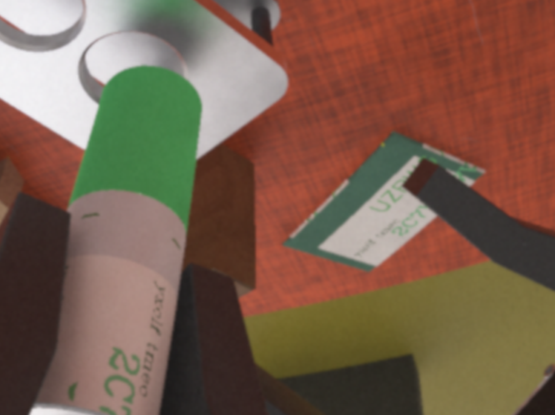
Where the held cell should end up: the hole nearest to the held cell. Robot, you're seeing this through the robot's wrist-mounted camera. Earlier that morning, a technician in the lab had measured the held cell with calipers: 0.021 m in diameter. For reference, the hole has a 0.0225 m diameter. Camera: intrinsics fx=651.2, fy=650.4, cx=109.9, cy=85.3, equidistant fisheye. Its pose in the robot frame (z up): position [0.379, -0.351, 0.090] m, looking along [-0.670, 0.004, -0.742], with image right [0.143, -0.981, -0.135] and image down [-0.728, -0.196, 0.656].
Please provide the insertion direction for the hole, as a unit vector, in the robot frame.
[0.00, 0.00, -1.00]
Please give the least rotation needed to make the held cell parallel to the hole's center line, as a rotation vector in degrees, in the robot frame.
[3, 0, 0]
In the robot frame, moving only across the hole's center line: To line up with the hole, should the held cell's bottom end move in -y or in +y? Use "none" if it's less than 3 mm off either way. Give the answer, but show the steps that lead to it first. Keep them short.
Move right ≈ -4.9 mm, along [0.07, -1.00, 0.00]
Move away from the camera ≈ 1.7 mm, along [-1.00, -0.07, 0.00]
y: -4.9 × -1.0 + 1.7 × -0.07 = 4.8 mm
Answer: +y
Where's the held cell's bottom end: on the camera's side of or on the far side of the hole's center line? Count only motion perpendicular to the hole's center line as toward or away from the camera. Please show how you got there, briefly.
Tip at (151, 104), hole at (132, 76)
Gap along the axis ≈ 9.7 mm
Pushed straight in, it lands at (155, 73)
Its miss has a component of 5.9 px towards the camera
Scale that way ≈ 3.47 px/mm
Offset = 5.9 / 3.47 = 1.7 mm
Answer: camera's side
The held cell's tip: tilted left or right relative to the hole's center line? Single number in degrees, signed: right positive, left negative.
3
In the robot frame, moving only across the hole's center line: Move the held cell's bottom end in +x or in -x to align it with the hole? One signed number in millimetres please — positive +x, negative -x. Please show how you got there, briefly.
Move right ≈ -4.9 mm, along [0.07, -1.00, 0.00]
Move away from the camera ≈ 1.7 mm, along [-1.00, -0.07, 0.00]
x: -4.9 × 0.07 + 1.7 × -1.0 = -2.0 mm
Answer: -2.0
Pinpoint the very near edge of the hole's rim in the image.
(138, 35)
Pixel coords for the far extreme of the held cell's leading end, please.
(145, 138)
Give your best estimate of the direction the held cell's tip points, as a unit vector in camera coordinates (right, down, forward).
[0.18, -0.64, 0.74]
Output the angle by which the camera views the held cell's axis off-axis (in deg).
43°
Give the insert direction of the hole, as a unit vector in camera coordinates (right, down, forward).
[0.13, -0.66, 0.74]
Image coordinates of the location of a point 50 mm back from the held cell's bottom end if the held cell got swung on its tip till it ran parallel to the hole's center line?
(121, 320)
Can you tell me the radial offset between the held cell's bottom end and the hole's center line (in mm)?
5.2 mm
